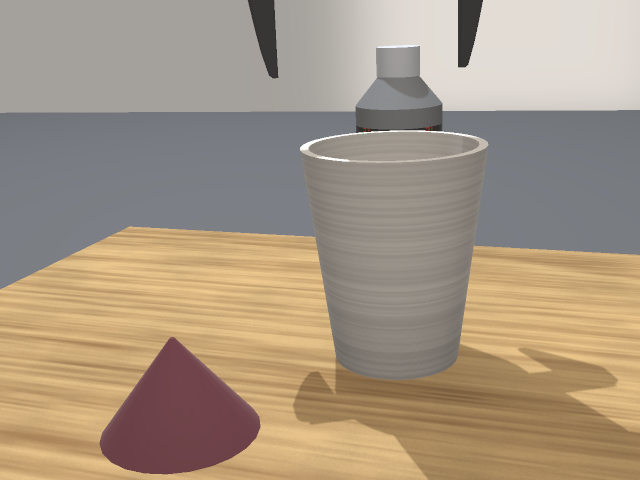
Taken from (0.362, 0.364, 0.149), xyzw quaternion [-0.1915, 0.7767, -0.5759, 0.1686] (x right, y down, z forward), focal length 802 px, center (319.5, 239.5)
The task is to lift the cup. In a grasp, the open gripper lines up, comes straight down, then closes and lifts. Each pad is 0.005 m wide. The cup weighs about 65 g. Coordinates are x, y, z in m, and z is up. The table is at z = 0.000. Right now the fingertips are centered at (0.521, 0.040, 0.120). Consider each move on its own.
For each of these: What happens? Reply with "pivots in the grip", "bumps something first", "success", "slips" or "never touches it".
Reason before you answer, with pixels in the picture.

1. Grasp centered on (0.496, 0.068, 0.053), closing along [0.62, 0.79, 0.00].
Open fingertips: (307, 255) and (481, 227)
Their height above the table: 0.053 m
Way in: clear.
The fingers overlap it by 0.040 m from their tips.
Width at the pads: 0.075 m
Once gripped, the pads press on it head-on.
Weight: about 65 g
Center of mass: (394, 257), 0.005 m horizontally from the middle of where it's gripped
The pads can hold that.
Answer: success

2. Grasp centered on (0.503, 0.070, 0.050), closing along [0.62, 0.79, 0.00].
Open fingertips: (289, 261) and (464, 233)
Their height above the table: 0.050 m
Way in: a finger hits the cup at (468, 136).
Answer: bumps something first

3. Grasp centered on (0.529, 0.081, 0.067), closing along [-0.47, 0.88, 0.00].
Open fingertips: (309, 235) and (315, 187)
Their height above the table: 0.067 m
Way in: clear.
The fingers overlap it by 0.026 m from their tips.
They meet a corner or a slope.
That's too steep for friction to hold.
Answer: slips

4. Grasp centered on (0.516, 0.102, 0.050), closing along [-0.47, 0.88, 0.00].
Open fingertips: (313, 300) and (319, 236)
Their height above the table: 0.050 m
Way in: a finger hits the cup at (319, 142).
Answer: bumps something first

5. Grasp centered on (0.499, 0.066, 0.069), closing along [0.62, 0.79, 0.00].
Open fingertips: (301, 214) and (477, 189)
Their height above the table: 0.069 m
Way in: clear.
The fingers overlap it by 0.024 m from their tips.
Width at the pads: 0.075 m
Once gripped, the pads press on it about 5° from head-on.
Weight: about 65 g
Center of mass: (394, 257), 0.001 m horizontally from the middle of where it's gripped
The pads can hold that.
Answer: success

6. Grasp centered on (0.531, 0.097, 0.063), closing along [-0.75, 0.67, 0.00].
Open fingertips: (265, 205) and (324, 253)
Their height above the table: 0.063 m
Way in: clear.
Between the pads: nothing. They close 0.004 m to the side of it.
Answer: never touches it
